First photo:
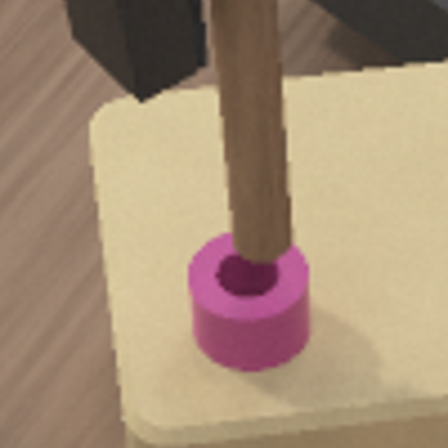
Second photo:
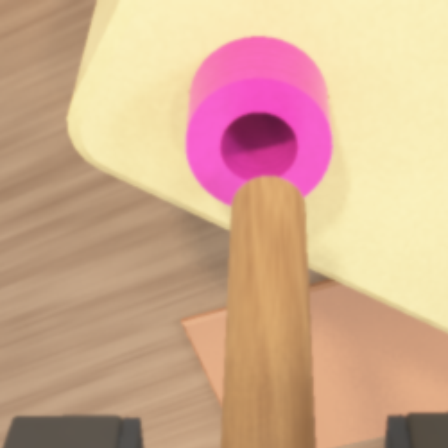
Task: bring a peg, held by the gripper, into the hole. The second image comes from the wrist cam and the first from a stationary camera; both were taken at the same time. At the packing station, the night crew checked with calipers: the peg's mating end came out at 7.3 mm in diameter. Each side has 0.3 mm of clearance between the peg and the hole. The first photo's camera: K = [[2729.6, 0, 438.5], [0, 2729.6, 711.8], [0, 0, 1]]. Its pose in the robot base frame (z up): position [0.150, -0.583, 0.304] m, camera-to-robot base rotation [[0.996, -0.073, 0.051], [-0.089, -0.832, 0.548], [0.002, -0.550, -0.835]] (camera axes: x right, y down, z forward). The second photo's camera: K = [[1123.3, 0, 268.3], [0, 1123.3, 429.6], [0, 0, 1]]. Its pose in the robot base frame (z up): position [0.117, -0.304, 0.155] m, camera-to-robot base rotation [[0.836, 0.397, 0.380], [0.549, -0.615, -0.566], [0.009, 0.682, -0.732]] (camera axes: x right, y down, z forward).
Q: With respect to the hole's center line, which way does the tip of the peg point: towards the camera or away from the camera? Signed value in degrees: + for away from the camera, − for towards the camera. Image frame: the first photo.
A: 0.6

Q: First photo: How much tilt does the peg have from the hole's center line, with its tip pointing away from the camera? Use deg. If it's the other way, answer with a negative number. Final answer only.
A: 0.6

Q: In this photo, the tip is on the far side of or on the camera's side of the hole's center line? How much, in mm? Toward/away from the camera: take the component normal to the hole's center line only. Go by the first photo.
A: Camera's side, 1.6 mm

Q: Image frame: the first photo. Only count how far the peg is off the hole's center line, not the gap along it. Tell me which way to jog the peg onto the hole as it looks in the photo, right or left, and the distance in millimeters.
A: Left, 2.1 millimeters
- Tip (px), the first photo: [262, 239]
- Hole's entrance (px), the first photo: [248, 273]
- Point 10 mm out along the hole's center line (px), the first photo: [243, 217]
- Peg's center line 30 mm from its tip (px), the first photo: [247, 55]
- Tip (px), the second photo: [268, 209]
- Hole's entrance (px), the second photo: [259, 147]
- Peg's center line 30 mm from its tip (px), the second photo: [268, 415]
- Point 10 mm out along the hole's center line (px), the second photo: [259, 200]
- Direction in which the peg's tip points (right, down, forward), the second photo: [0.00, -0.69, 0.73]
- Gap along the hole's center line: 7.6 mm
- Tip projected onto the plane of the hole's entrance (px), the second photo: [267, 169]
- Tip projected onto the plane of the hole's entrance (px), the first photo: [266, 282]
